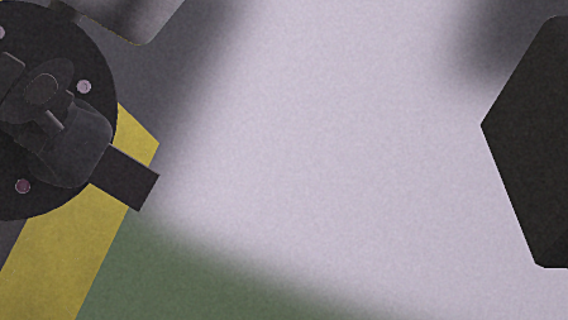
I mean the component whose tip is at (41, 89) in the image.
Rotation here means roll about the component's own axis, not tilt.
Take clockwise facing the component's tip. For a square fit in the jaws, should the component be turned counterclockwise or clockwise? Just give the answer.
counterclockwise
